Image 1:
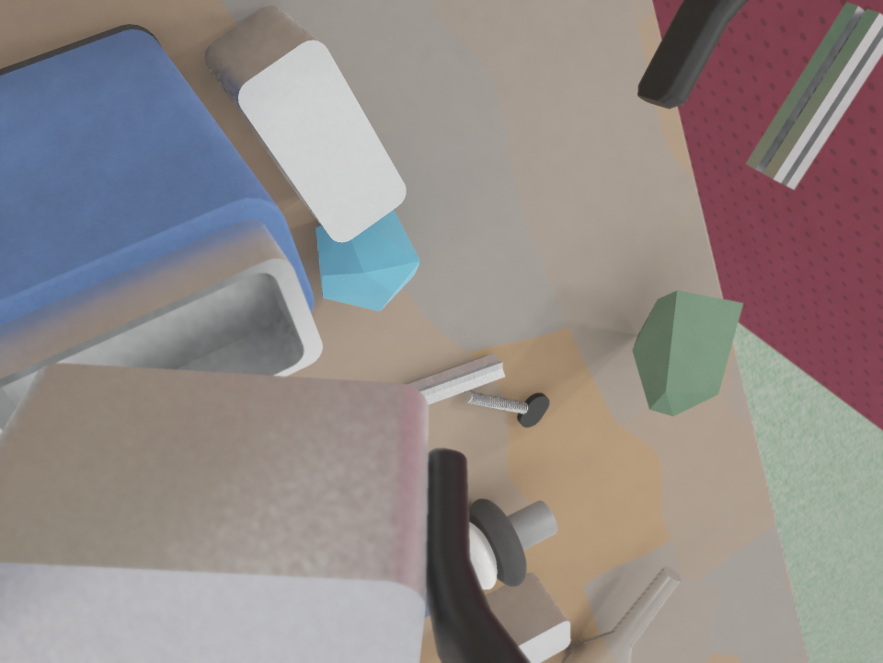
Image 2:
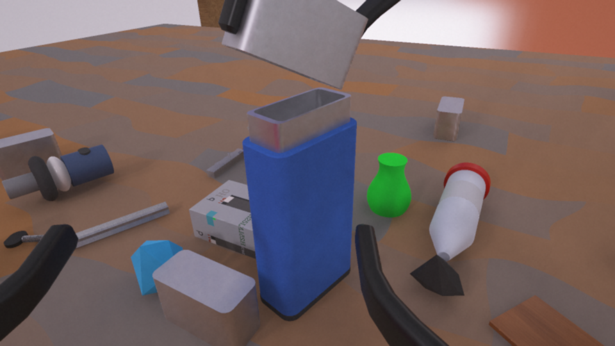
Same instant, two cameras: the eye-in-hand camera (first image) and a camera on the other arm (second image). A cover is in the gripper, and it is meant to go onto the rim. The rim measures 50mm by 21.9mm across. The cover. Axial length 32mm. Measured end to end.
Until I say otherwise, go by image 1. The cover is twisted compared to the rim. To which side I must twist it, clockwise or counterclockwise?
Counterclockwise

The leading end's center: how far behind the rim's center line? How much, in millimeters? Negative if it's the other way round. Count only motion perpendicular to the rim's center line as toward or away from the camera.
2.3

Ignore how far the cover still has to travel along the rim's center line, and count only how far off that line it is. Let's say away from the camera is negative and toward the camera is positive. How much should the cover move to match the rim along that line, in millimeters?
+2.3 mm

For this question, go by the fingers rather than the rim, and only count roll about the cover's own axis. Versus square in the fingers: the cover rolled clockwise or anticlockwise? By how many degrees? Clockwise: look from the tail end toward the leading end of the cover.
4° clockwise

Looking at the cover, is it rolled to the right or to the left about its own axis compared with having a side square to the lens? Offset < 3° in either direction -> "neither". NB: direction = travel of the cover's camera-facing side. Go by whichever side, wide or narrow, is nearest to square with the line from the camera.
Left

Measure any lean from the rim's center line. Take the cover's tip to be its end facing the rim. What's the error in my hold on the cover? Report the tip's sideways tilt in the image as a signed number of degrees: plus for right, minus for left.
27°

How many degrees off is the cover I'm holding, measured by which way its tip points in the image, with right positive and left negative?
27°
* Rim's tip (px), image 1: [157, 376]
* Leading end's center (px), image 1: [237, 438]
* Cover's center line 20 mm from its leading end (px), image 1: [206, 554]
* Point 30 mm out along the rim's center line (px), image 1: [207, 513]
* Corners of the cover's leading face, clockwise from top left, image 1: [27, 359], [431, 383], [419, 507], [63, 488]
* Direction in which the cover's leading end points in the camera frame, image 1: [0.00, -0.61, 0.80]
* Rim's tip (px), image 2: [301, 103]
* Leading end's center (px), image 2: [284, 68]
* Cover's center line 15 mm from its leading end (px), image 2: [296, 33]
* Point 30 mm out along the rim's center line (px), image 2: [299, 35]
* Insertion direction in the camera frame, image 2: [0.02, 0.87, 0.49]
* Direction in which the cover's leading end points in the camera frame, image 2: [-0.34, 0.92, 0.21]
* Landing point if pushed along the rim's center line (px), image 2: [286, 105]
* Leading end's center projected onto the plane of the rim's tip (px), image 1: [207, 370]
